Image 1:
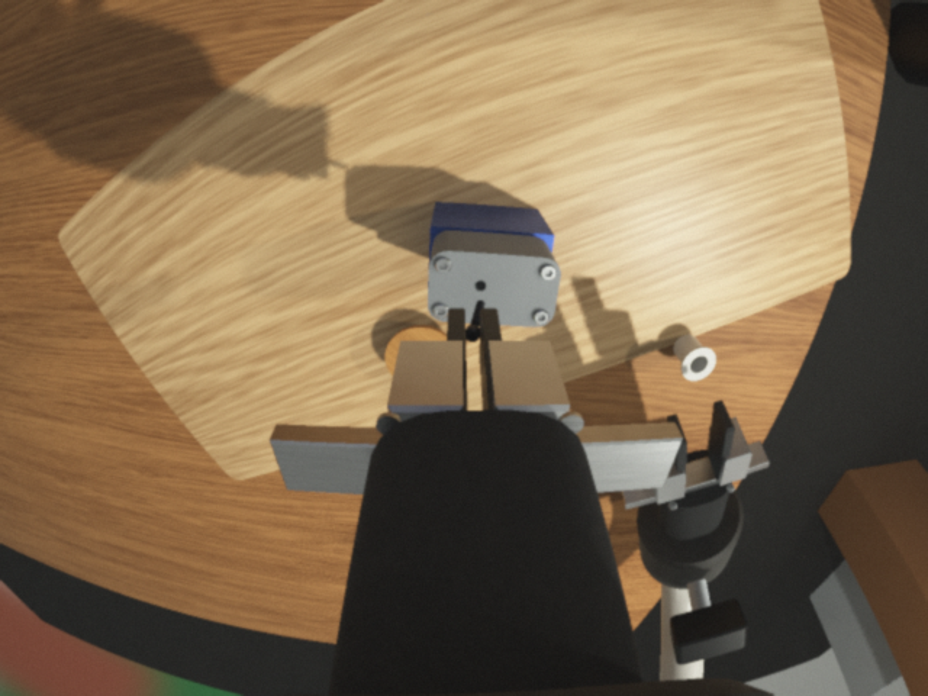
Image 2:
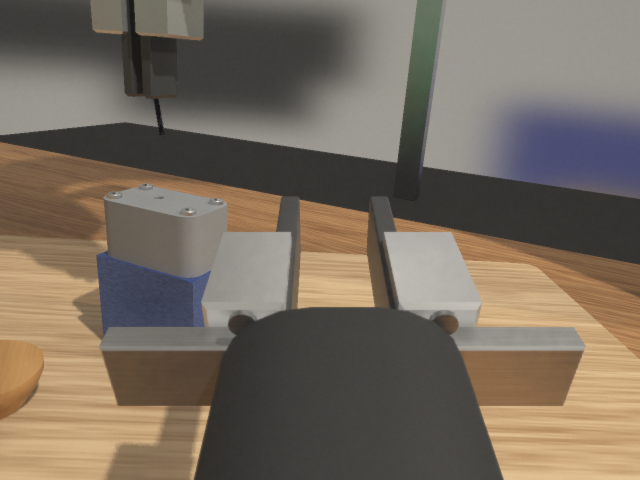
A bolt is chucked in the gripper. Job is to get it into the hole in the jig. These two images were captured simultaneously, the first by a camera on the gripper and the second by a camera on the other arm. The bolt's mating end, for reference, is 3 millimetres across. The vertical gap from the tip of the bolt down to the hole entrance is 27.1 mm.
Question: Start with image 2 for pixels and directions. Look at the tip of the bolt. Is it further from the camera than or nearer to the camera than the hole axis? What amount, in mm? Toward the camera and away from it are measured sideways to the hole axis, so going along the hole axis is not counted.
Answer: Further, 5 mm
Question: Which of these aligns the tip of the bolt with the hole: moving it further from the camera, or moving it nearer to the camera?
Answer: Nearer
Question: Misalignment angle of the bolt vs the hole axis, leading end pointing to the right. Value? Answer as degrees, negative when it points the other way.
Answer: 7
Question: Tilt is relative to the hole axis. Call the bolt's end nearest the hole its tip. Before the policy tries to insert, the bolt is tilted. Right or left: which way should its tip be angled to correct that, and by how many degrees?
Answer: Left, 7 degrees
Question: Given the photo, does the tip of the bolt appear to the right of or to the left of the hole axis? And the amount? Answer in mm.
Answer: Right, 3 mm
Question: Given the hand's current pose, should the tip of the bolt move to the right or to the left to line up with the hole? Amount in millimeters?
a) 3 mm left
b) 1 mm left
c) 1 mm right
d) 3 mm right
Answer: a
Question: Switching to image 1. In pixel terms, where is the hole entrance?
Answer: (480, 286)
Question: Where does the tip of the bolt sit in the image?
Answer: (480, 303)
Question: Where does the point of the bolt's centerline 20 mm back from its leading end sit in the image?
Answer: (472, 333)
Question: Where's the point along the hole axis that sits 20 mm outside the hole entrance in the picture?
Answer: (482, 309)
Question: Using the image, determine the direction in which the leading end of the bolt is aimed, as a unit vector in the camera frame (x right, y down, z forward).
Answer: [0.16, -0.52, 0.84]
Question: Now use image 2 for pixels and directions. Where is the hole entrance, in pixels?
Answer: (158, 197)
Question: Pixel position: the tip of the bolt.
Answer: (162, 135)
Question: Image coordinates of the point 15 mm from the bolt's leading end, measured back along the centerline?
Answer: (156, 101)
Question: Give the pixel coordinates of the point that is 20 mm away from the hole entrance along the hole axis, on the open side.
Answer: (156, 153)
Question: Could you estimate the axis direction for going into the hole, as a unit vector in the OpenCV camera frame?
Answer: [-0.07, 0.94, 0.34]
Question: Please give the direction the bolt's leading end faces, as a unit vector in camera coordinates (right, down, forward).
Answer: [0.08, 0.95, 0.29]
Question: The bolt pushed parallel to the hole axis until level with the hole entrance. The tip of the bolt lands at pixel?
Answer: (164, 194)
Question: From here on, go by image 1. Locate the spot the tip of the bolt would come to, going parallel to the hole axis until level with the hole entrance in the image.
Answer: (477, 272)
